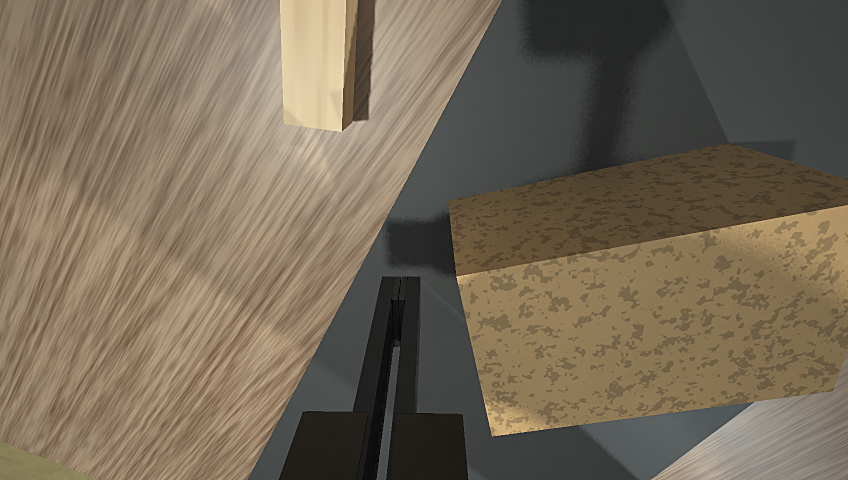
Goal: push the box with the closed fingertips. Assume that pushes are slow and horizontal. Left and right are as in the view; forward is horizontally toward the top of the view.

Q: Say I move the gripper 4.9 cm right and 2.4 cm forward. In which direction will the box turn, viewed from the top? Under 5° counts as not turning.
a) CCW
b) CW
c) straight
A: b

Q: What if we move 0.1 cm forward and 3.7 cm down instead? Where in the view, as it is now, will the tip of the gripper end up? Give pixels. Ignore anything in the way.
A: (407, 251)

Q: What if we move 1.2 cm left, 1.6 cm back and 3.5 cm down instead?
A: (383, 283)
